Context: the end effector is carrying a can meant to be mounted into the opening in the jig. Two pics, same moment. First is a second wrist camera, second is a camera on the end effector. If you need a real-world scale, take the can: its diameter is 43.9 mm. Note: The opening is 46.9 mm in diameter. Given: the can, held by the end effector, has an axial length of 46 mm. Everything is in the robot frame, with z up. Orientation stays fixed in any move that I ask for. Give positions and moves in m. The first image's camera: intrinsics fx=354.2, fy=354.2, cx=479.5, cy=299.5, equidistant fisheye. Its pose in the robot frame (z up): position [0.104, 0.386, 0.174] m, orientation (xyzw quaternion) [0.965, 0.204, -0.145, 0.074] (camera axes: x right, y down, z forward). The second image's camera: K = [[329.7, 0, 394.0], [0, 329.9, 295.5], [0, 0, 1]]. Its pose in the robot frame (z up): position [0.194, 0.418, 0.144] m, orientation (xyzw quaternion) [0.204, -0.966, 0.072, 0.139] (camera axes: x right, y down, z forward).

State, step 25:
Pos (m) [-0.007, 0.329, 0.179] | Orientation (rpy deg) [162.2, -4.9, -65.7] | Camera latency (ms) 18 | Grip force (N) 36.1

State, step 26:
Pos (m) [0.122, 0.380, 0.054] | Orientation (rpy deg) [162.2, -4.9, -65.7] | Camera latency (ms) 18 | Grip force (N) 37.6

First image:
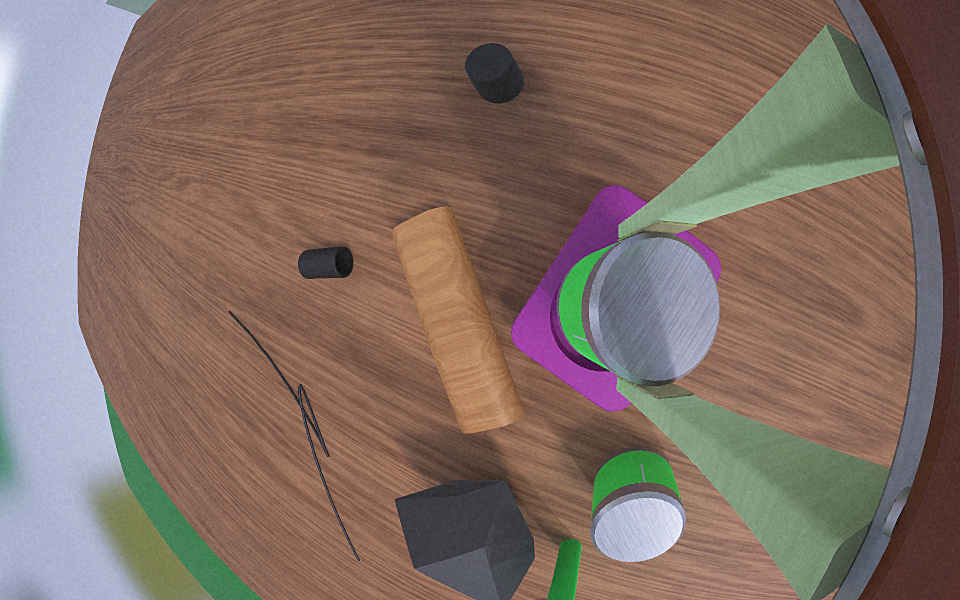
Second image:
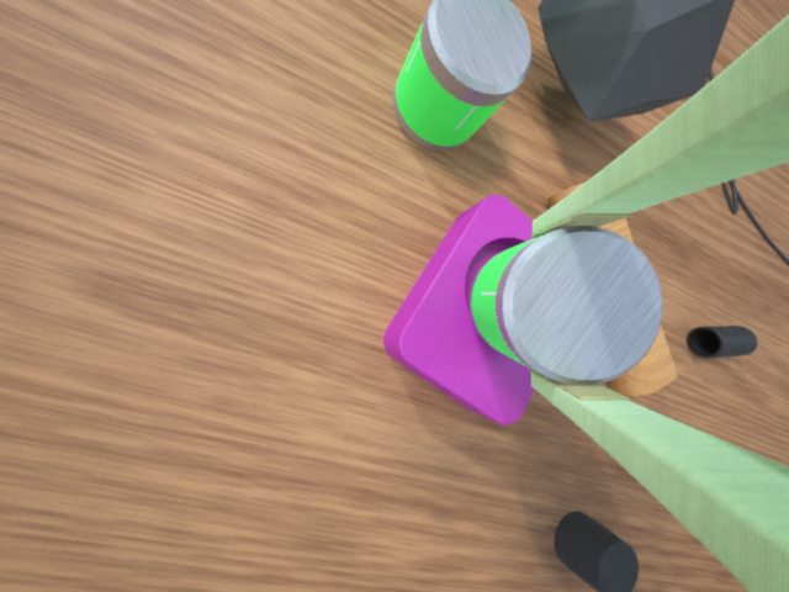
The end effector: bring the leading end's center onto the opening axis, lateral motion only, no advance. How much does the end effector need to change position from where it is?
[0.001, -0.005, 0.000]

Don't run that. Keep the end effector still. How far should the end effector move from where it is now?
[0.000, 0.000, 0.000]
